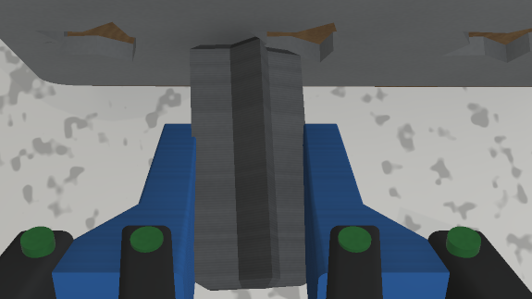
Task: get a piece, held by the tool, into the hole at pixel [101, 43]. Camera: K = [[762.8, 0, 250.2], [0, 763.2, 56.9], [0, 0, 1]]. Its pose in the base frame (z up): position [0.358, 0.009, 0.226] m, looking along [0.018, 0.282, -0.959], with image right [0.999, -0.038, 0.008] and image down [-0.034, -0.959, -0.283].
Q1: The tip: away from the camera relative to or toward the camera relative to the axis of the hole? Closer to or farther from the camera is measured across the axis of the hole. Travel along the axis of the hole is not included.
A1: Toward
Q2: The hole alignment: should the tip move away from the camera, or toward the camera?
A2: Away
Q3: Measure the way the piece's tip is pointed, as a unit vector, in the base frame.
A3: [-0.01, 1.00, -0.03]
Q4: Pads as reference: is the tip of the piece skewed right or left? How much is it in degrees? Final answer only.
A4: 3° left
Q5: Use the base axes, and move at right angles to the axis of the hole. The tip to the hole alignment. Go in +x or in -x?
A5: -x
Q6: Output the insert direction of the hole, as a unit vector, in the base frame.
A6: [0.04, 1.00, 0.00]
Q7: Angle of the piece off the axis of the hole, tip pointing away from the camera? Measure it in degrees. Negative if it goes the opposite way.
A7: 2
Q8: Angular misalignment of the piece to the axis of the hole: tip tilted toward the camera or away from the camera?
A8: Away
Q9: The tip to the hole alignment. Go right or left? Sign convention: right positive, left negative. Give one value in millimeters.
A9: -25.9
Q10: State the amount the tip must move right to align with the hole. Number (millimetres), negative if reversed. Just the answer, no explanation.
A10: -25.9
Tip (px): (240, 52)
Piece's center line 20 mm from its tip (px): (245, 159)
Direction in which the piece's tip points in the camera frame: [-0.05, -0.95, 0.31]
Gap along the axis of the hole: 2.3 mm
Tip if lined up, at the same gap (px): (100, 55)
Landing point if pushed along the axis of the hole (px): (240, 40)
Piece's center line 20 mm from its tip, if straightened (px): (239, 159)
